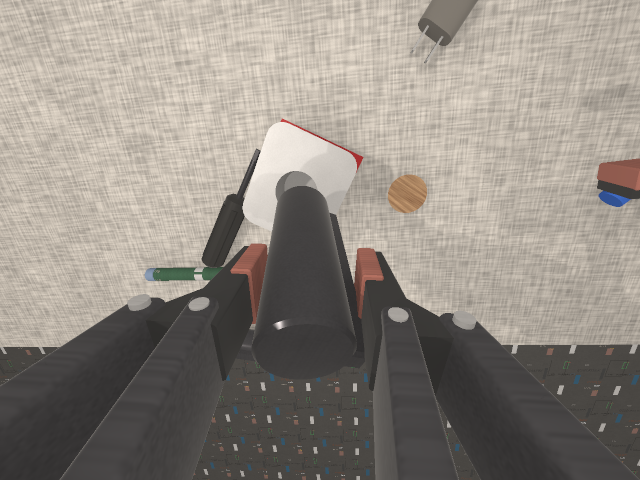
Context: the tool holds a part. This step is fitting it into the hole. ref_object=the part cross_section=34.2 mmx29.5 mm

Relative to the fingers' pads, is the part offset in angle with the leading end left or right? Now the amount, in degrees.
Left, 7°

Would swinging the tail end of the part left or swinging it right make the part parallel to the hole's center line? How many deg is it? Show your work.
Leading end at [302, 209]
50 mm back along its center line: [303, 266]
If it were straight, that would be at [283, 234]
The difference has a component of 17.7 px right
At about 2.52 px/mm, that's 17.7 / 2.52 = 7.0 mm
Its tail end leans asin(7.0 / 50) = 8° that way, so its leading end points left
Final answer: Left, 8°

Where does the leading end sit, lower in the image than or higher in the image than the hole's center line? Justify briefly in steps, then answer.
Leading end at [302, 209], hole at [296, 193]
Gap along the axis ≈ 32.0 mm
Pushed straight in, it lands at [308, 200]
Its miss has a component of 7.3 px down in the image
Scale that way ≈ 1.44 px/mm
Offset = 7.3 / 1.44 = 5.1 mm
Final answer: Lower

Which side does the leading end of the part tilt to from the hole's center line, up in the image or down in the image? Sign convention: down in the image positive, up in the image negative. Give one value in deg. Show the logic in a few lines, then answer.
Leading end at [302, 209]
50 mm back along its center line: [303, 266]
If it were straight, that would be at [283, 234]
The difference has a component of 33.2 px down in the image
At about 2.39 px/mm, that's 33.2 / 2.39 = 13.9 mm
Its tail end leans asin(13.9 / 50) = 16° that way, so its leading end points up in the image
Final answer: -16

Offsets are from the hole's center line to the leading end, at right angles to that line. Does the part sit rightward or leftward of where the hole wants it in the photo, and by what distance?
Rightward, 8.6 mm

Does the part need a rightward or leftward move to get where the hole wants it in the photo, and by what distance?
Leftward, 8.6 mm
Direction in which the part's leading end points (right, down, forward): [-0.07, -0.56, 0.82]
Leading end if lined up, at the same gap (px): [287, 200]
